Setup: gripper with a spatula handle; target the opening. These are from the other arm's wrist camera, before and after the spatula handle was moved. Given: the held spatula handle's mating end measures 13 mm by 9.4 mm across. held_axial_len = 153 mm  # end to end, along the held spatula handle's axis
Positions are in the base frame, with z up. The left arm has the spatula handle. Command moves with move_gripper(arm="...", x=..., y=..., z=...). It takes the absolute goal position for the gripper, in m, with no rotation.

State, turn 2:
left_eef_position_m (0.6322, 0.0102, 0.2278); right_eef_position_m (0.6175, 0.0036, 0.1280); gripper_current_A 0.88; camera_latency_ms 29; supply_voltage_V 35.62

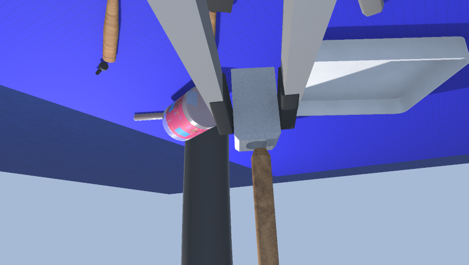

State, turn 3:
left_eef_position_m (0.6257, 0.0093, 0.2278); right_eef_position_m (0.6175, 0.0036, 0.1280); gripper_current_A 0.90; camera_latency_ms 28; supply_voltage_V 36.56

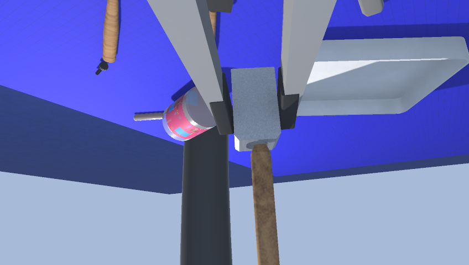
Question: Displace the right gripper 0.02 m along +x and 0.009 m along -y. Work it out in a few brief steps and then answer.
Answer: Now at (0.6175, 0.0036, 0.1280)
Move by (0.0200, -0.0090, 0.0000)
x: 0.6175 + 0.0200 = 0.6375
y: 0.0036 - 0.0090 = -0.0054
z: 0.1280 + 0.0000 = 0.1280
Final answer: move_gripper(arm="right", x=0.6375, y=-0.0054, z=0.1280)

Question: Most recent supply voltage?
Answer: 36.56 V
